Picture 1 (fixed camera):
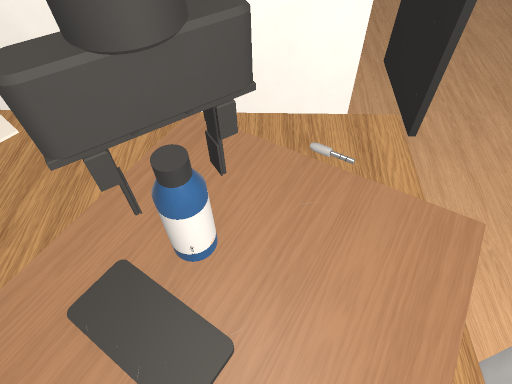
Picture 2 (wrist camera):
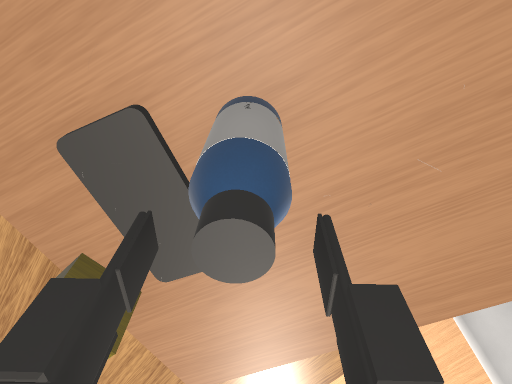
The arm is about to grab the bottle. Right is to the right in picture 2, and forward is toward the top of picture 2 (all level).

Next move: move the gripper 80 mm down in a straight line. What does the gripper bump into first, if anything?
The bottle
